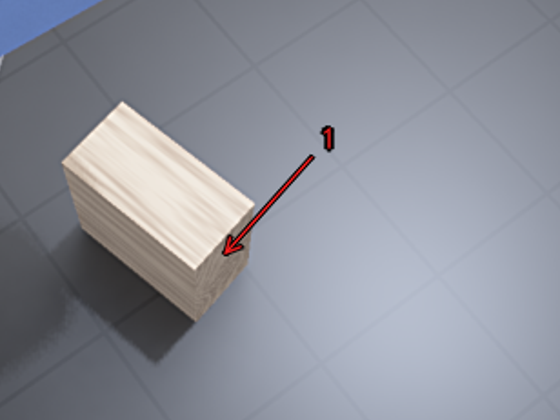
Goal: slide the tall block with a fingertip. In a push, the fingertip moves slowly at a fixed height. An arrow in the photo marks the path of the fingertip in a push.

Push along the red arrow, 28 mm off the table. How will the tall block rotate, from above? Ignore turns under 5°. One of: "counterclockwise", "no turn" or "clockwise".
clockwise
